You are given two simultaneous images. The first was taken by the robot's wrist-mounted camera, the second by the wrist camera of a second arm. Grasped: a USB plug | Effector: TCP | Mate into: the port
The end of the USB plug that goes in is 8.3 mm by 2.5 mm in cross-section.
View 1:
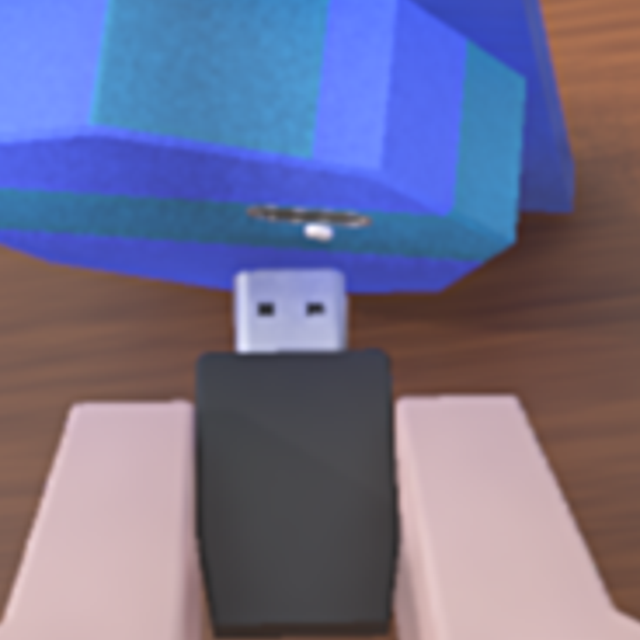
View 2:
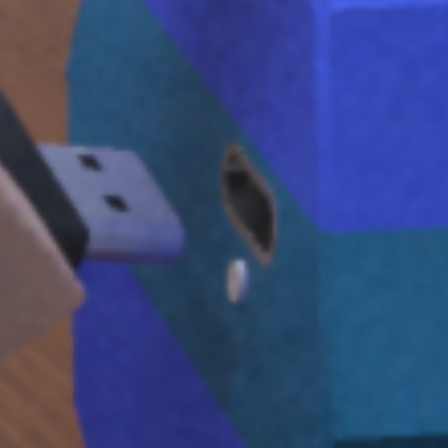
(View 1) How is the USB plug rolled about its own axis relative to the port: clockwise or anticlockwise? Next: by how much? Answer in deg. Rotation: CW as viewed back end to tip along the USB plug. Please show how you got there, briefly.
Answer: Across its tip, its midline runs from x=235, y=276 to x=343, y=274
Matched to the port, that would run from x=236, y=280 to x=342, y=269
So it's rolled about 12° clockwise
=> Clockwise, 12°
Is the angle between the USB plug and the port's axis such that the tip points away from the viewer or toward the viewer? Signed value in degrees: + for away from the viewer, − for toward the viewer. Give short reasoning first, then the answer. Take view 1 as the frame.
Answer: If it were straight, the USB plug would be seen about 78° from end-on
It's seen about 66° from end-on
Its back end leans 78 - 66 = 12° toward the viewer, so its tip points away from the viewer
=> +12
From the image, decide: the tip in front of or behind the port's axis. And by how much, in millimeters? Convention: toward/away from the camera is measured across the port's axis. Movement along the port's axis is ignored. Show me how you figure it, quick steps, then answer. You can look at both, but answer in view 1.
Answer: View 1: tip at x=289, y=275, port at x=309, y=216
View 2: tip at x=153, y=208, port at x=249, y=202
Let g be the gap along the axis, d the offset away from view 1's camera, and s the offset to the right in view 1
s ≈ -1.0 mm
In view 1 it looks 4.6 mm out along the axis: 0.97 g + 0.23 d = 4.6
In view 2 it looks 0.0 mm across the axis (down is positive): 0.82 d + 0.57 s = 0.0
Solving: g = 4.6 mm, d = 0.7 mm
=> Behind, 0.7 mm
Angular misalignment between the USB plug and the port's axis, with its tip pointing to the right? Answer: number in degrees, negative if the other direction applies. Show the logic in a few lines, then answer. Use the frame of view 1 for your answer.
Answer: Tip at x=289, y=275
20 mm back along its center line: x=298, y=537
If it were straight, that would be at x=259, y=546
The difference has a component of 37.6 px to the right
At about 14.06 px/mm, that's 37.6 / 14.06 = 2.7 mm
Its back end leans asin(2.7 / 20) = 8° that way, so its tip points to the left
=> -8
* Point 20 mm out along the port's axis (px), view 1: x=279, y=483
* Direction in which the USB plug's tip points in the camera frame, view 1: [-0.01, -0.85, 0.53]
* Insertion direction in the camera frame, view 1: [0.12, -0.94, 0.33]
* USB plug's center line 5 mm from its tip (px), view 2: x=64, y=202
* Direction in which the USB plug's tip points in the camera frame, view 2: [0.94, -0.01, 0.35]
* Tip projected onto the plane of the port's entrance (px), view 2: x=242, y=204
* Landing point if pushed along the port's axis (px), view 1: x=296, y=216
